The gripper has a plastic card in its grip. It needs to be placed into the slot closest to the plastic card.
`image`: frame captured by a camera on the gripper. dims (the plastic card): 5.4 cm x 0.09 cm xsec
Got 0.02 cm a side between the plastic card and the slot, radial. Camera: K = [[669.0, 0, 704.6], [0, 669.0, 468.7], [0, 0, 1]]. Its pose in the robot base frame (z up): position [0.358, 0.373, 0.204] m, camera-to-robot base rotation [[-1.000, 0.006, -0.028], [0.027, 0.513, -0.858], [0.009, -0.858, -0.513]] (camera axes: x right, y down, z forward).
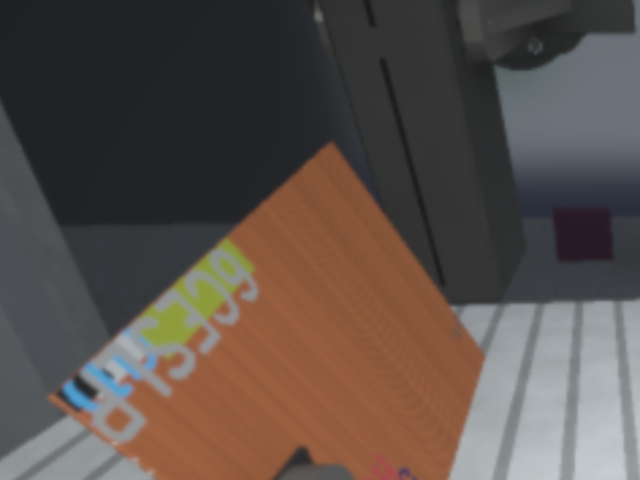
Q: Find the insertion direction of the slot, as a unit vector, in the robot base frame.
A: [0.00, -0.99, 0.15]

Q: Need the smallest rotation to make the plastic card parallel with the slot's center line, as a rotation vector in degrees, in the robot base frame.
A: [3, 0, -3]

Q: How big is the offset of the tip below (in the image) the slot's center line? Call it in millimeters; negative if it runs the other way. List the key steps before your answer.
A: Tip at (416, 262), slot at (415, 184)
Gap along the axis ≈ 30.7 mm
Pushed straight in, it lands at (453, 215)
Its miss has a component of 32.4 px down in the image
Scale that way ≈ 4.14 px/mm
Offset = 32.4 / 4.14 = 7.8 mm
Answer: 7.8

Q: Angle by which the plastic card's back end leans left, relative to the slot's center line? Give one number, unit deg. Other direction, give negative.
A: -3

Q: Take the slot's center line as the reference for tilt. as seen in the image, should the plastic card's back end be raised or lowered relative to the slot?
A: it should be raised.

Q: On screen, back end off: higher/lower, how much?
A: Lower, 3°

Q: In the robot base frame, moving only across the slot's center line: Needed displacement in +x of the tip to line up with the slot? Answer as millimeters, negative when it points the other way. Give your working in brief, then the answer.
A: Move right ≈ -7.4 mm, along [-1.00, 0.00, 0.01]
Move down in the image ≈ -7.8 mm, along [-0.01, -0.15, -0.99]
x: -7.4 × -1.0 + -7.8 × -0.01 = 7.5 mm
Answer: 7.5

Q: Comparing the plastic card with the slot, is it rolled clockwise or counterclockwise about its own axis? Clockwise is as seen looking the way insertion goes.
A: counterclockwise

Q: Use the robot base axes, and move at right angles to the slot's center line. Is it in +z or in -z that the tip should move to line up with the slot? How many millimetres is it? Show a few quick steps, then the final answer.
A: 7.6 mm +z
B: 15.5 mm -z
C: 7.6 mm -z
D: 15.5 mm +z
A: Move right ≈ -7.4 mm, along [-1.00, 0.00, 0.01]
Move down in the image ≈ -7.8 mm, along [-0.01, -0.15, -0.99]
z: -7.4 × 0.01 + -7.8 × -0.99 = 7.6 mm
Answer: A

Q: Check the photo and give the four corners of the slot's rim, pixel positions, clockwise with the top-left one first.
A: (380, 63), (386, 63), (445, 283), (440, 283)

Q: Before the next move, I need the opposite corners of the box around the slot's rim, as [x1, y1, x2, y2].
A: [380, 63, 445, 283]

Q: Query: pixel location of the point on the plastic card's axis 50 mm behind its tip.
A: (345, 391)

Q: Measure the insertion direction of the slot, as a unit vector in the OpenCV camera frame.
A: [-0.03, -0.63, 0.77]

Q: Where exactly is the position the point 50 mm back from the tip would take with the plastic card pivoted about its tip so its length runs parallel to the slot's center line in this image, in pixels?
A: (324, 380)

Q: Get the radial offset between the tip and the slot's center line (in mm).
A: 10.8 mm
